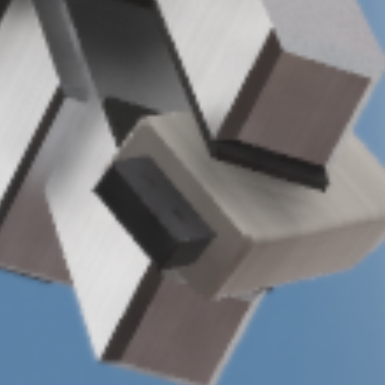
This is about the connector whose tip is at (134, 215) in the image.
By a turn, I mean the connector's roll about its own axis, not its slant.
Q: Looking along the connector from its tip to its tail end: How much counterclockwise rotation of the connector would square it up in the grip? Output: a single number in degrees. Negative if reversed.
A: +10

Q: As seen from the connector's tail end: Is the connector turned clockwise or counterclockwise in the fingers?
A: counterclockwise

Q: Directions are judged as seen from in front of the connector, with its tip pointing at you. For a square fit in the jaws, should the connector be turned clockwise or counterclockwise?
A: counterclockwise
